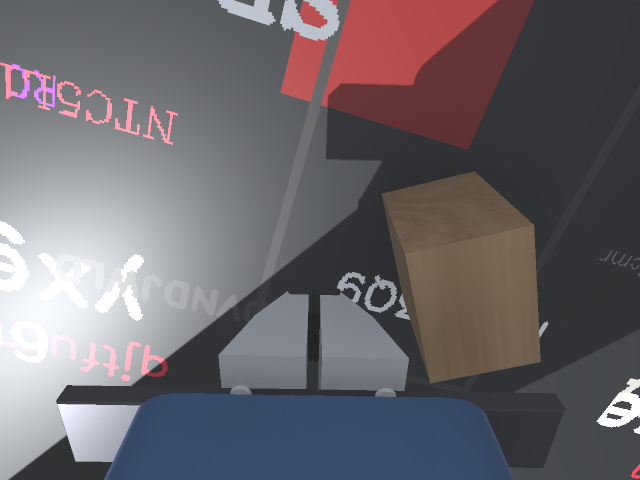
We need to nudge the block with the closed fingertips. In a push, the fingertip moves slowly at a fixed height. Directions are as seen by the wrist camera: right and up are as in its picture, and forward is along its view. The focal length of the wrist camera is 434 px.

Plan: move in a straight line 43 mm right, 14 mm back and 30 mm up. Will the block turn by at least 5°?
Yes.

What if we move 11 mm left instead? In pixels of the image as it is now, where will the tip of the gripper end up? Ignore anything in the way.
(282, 311)

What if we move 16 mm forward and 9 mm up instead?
(314, 282)

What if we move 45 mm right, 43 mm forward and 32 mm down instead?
(414, 366)

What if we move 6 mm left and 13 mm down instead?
(296, 349)

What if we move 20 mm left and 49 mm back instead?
(228, 344)

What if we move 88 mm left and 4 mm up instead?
(68, 301)
